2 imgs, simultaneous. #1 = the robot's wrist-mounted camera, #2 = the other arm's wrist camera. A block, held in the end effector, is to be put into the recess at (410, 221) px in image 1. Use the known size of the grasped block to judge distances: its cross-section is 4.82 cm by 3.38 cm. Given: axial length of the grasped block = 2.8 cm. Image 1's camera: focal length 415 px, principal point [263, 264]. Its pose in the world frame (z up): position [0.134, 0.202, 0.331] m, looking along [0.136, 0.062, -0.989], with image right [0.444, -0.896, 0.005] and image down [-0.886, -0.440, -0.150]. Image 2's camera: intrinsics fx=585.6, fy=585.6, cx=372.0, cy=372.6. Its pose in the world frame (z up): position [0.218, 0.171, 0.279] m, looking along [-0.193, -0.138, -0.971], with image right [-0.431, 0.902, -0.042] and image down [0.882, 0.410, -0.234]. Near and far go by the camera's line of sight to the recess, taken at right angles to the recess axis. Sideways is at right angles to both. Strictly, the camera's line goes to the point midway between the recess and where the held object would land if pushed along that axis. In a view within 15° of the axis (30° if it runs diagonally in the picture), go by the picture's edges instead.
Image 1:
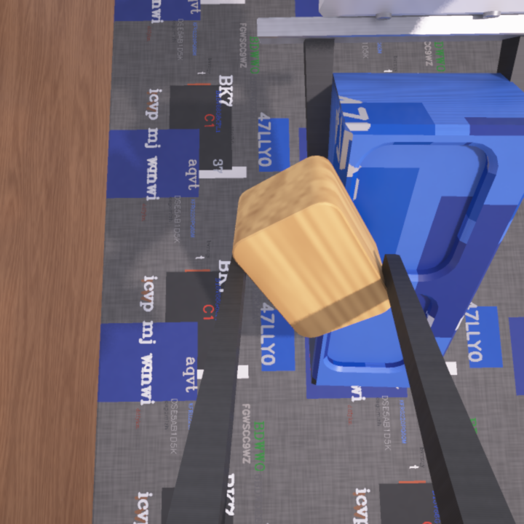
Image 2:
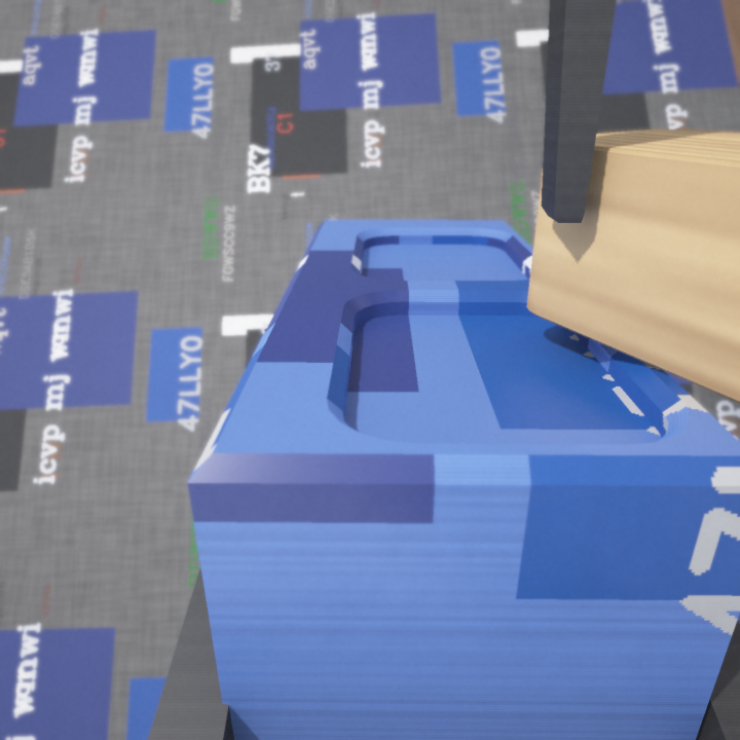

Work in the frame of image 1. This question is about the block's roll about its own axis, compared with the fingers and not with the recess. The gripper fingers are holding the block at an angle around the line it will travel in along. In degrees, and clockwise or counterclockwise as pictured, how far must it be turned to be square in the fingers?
31 degrees, clockwise
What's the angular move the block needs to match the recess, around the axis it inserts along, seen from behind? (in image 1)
31 degrees clockwise
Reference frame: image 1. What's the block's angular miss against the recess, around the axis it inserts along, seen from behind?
31 degrees counterclockwise
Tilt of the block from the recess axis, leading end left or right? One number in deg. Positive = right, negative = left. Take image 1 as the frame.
-1
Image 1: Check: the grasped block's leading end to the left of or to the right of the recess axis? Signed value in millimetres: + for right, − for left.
-33.5
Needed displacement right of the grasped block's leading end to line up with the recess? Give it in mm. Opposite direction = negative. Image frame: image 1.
+33.5
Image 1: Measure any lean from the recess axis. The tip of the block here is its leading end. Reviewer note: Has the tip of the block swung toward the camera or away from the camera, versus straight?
The tip has swung 2° away from the camera.
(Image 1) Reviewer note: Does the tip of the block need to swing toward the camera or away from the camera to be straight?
The tip needs to swing 2° toward the camera.
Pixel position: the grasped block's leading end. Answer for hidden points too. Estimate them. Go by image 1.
[310, 227]
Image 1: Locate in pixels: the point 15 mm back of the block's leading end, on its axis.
[313, 254]
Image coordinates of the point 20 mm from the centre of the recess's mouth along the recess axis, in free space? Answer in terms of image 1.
[424, 260]
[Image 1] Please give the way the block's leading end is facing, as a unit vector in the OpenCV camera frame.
[0.02, -0.65, 0.76]
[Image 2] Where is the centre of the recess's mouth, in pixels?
[480, 344]
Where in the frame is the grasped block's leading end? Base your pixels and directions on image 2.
[699, 332]
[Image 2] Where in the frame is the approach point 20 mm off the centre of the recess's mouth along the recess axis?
[491, 213]
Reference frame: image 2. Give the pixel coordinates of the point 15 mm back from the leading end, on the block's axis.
[723, 237]
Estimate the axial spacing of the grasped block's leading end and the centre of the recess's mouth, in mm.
1.4
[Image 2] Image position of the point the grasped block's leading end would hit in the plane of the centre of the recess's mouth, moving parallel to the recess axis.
[697, 340]
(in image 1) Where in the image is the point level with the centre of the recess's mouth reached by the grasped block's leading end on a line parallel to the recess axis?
[310, 224]
